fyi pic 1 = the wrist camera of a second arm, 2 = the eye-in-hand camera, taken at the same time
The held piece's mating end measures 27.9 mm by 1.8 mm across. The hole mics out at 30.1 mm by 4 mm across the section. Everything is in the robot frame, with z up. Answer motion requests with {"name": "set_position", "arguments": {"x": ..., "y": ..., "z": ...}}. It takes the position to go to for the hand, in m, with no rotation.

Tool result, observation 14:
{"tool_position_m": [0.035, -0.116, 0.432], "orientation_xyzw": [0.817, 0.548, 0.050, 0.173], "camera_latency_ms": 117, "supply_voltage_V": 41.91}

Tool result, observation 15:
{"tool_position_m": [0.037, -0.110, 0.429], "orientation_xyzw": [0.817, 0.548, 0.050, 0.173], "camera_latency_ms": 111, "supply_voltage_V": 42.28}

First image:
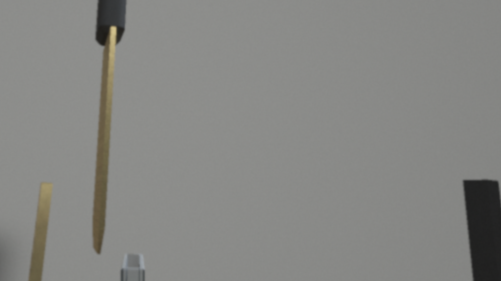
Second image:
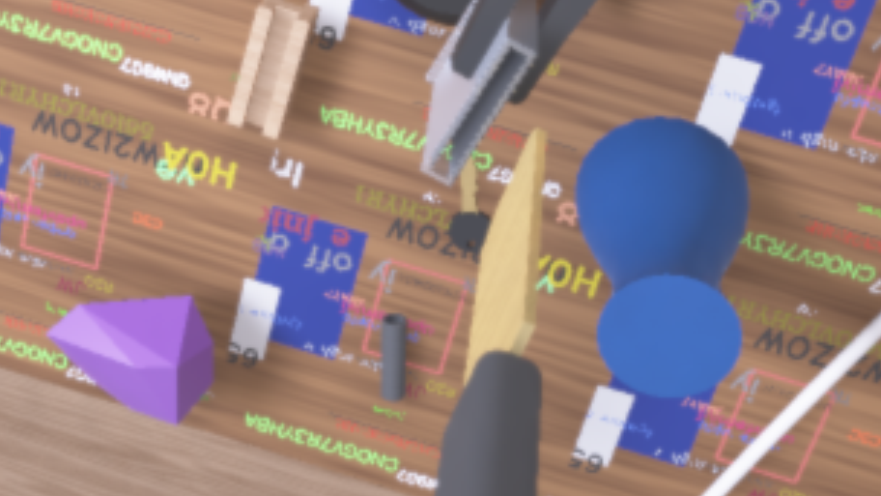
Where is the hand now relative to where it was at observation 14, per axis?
[0.002, 0.006, -0.003]
